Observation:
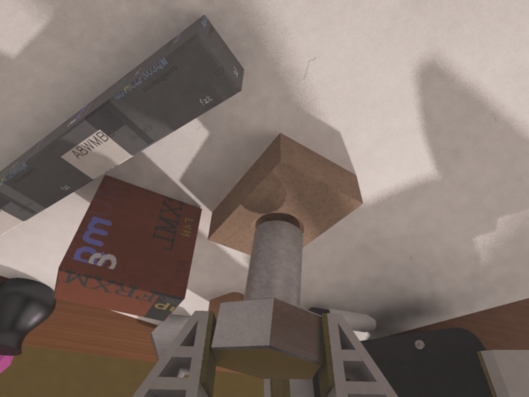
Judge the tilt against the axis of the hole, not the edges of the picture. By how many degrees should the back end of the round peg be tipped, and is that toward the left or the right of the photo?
5°, toward the right.
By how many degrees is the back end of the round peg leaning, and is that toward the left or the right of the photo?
5°, toward the left.
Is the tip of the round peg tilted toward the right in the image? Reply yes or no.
yes
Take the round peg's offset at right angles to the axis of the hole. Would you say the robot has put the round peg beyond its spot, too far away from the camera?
No
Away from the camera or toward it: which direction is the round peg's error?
Toward the camera.
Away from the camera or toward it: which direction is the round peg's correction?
Away from the camera.
